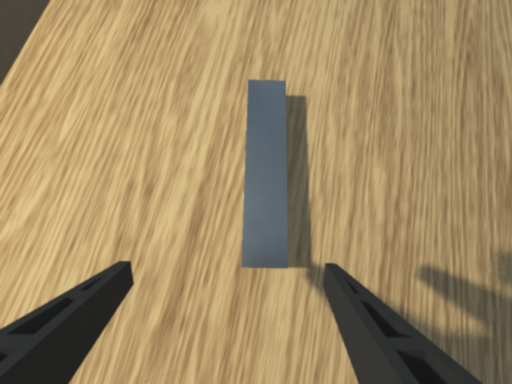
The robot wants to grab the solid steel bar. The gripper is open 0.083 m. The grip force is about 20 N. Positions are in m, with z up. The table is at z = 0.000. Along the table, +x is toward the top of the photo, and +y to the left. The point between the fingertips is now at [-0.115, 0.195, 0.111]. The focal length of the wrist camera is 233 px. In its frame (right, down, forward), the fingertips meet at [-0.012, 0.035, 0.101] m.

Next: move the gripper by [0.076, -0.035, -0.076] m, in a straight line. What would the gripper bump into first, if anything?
Nothing
